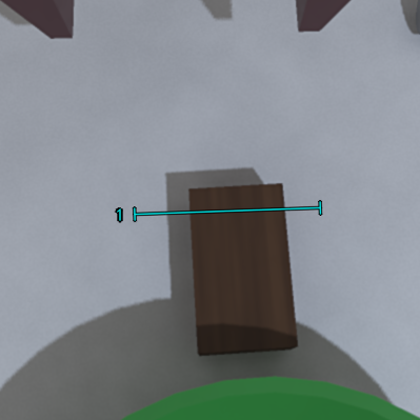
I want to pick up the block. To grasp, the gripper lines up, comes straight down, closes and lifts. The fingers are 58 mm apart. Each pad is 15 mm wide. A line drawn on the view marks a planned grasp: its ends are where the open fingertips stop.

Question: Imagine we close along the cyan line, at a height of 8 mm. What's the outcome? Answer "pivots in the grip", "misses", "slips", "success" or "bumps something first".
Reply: success
